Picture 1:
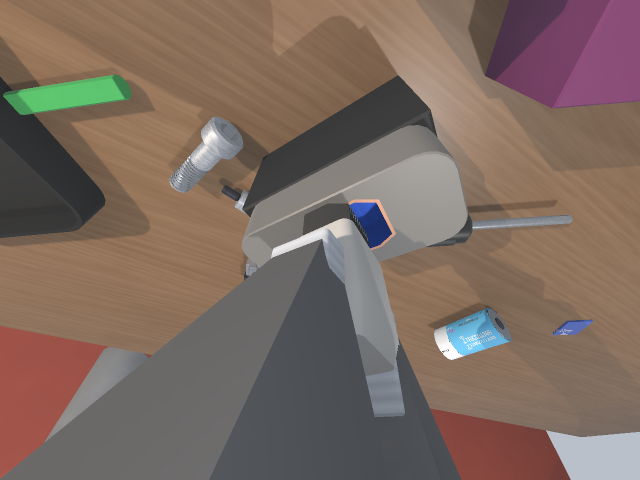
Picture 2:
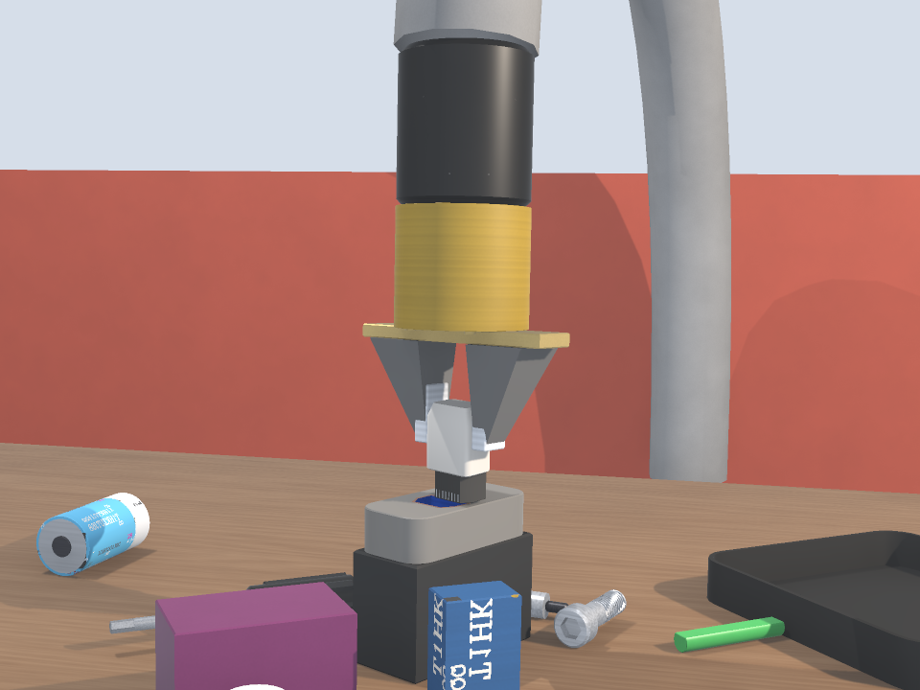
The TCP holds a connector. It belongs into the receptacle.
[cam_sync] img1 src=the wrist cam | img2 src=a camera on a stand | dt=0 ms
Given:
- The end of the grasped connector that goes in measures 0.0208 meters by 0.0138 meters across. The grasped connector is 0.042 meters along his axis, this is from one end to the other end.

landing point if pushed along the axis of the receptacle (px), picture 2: (457, 501)
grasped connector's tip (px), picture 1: (339, 227)
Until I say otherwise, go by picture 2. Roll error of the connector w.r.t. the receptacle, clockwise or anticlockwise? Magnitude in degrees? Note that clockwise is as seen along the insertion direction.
0°
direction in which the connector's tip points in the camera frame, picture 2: [-0.01, 0.99, 0.13]
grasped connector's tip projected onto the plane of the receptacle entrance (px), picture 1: (338, 224)
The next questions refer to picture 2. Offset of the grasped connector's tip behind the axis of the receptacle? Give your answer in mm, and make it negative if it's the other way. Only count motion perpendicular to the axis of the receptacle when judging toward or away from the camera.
+1.8
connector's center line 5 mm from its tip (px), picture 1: (339, 237)
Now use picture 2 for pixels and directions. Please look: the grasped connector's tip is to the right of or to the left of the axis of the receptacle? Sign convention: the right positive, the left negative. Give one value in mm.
+8.4
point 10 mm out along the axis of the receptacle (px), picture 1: (367, 248)
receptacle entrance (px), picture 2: (438, 501)
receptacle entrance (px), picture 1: (364, 227)
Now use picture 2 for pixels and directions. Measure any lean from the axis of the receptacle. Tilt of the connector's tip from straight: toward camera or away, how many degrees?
Away, 2°
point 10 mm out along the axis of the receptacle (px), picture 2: (438, 479)
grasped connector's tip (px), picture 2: (457, 497)
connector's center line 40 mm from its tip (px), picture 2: (458, 408)
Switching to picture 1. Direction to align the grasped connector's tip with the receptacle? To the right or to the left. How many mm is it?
right, 8.3 mm
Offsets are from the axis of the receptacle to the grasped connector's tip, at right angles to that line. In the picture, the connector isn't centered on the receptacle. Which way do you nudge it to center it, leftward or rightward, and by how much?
Rightward, 8.3 mm
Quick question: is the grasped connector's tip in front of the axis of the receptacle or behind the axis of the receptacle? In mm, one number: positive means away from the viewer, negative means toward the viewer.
-2.3
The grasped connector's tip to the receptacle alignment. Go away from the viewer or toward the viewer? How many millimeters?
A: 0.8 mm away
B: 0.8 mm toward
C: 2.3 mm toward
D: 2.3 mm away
D
